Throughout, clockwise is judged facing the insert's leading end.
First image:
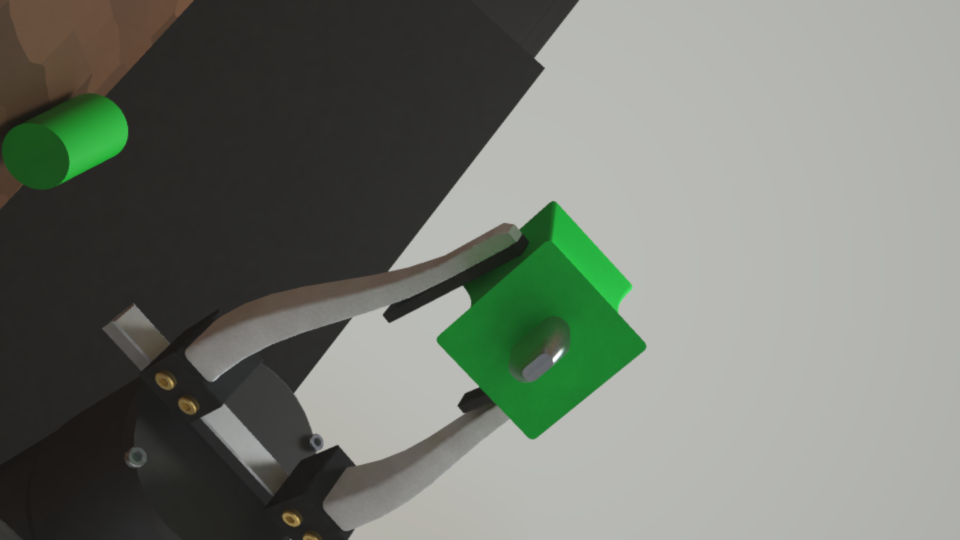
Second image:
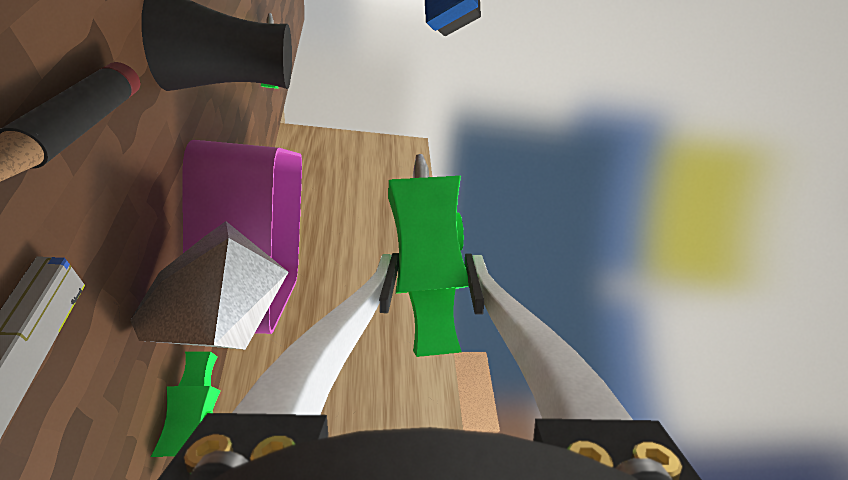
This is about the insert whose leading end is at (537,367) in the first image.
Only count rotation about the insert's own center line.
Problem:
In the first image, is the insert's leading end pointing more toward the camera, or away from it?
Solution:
toward
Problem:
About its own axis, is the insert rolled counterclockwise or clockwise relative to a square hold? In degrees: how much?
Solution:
6 deg counterclockwise
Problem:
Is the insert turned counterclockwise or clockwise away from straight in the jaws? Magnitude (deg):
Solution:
6 deg counterclockwise
